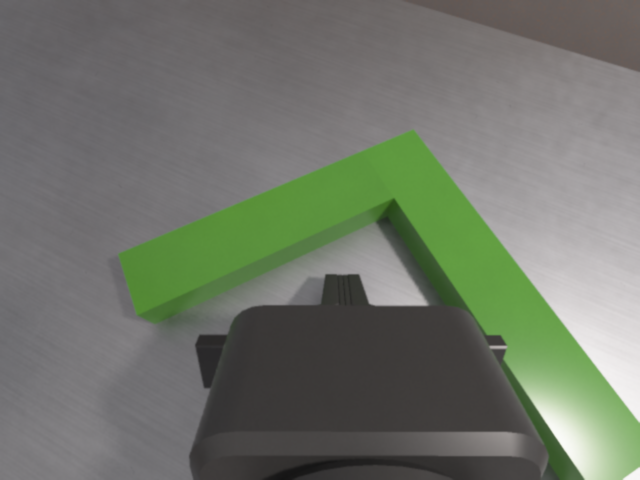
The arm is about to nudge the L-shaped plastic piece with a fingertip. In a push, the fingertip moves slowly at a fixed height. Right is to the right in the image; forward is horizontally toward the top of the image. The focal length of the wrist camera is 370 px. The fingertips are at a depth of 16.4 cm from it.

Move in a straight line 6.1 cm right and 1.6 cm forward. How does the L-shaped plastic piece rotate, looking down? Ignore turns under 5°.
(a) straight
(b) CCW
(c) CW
a

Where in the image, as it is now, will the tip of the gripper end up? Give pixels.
(474, 250)

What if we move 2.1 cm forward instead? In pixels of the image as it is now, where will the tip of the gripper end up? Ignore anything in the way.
(341, 239)

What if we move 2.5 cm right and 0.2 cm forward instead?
(398, 279)
